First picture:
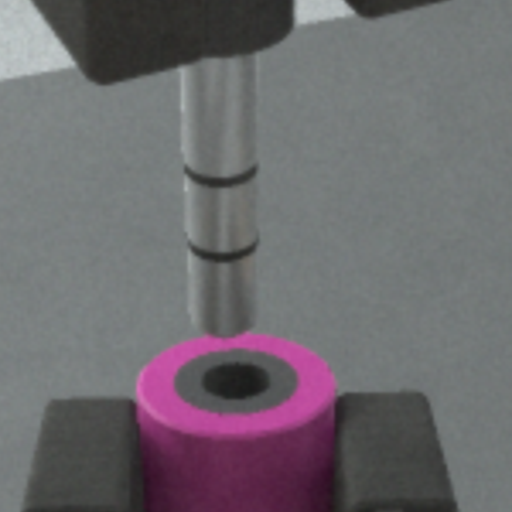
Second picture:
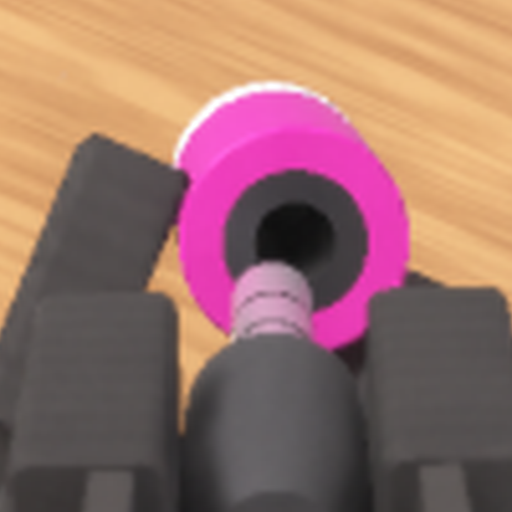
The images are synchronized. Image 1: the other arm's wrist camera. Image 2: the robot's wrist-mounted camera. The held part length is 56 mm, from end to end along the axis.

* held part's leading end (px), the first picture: (225, 324)
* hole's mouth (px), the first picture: (236, 381)
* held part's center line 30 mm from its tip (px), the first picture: (217, 20)
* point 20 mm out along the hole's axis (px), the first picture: (232, 190)
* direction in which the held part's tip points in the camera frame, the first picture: [0.02, 0.70, 0.71]
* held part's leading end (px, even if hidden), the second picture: (272, 298)
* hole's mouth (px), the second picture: (295, 243)
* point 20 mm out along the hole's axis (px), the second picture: (311, 283)
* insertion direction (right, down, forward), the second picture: [-0.07, -0.27, 0.96]
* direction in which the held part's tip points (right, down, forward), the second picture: [-0.02, -0.37, 0.93]
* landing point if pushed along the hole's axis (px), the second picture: (266, 280)
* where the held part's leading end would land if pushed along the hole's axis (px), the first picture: (227, 402)

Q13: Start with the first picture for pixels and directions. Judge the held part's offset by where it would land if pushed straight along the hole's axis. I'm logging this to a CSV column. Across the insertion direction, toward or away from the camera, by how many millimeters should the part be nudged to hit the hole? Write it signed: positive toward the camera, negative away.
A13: -3.8

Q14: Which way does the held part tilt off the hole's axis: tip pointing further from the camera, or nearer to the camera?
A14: further

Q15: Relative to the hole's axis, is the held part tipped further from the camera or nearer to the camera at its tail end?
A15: nearer

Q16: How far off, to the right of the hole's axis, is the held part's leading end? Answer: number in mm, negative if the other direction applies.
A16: -0.9

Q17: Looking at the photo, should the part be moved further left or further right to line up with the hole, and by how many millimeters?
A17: Further right, 0.9 mm
